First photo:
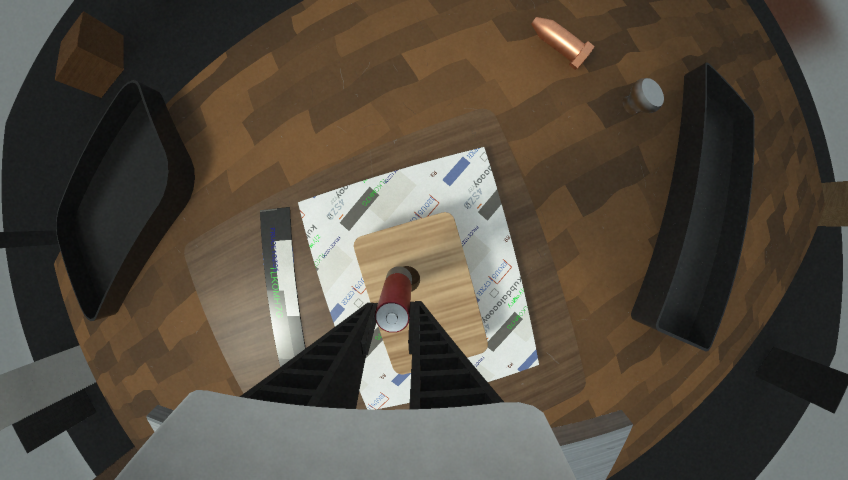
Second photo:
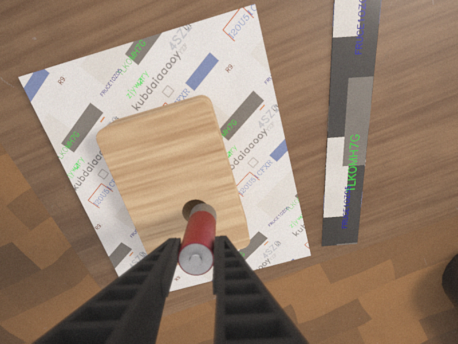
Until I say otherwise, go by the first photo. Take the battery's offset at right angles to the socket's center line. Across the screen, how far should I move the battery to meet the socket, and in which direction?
4.2 mm to the right
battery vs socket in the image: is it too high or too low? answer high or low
high
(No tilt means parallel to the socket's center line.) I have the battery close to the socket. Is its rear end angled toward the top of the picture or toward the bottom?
Bottom
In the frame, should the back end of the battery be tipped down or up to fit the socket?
up
